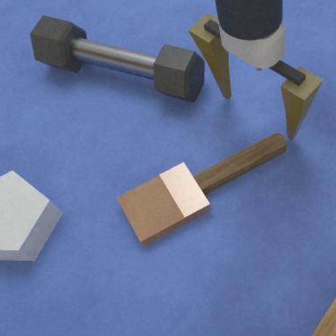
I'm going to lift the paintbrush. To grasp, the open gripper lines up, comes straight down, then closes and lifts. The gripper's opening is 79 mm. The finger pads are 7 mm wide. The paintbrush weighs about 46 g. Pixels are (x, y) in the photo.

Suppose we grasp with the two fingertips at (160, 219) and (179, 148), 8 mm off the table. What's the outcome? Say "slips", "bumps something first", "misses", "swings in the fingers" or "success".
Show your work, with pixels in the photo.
Way in: a finger hits the paintbrush at (162, 218).
Answer: bumps something first
